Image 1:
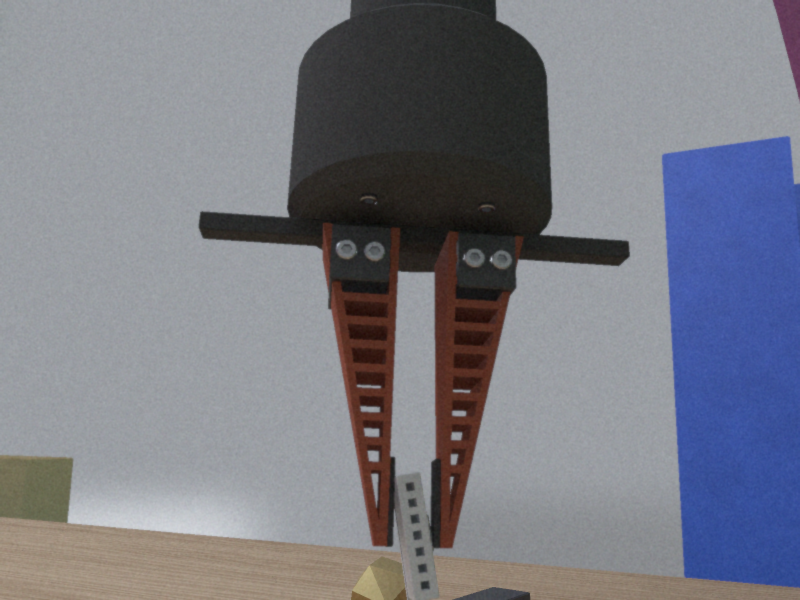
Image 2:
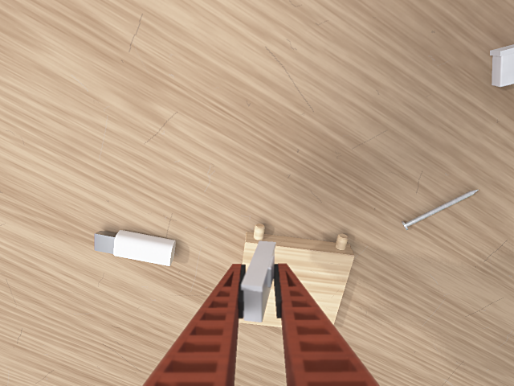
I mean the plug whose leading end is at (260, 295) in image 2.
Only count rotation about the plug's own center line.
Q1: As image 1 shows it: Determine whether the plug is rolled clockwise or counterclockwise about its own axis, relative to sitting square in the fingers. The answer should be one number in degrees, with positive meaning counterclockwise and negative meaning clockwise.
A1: +10
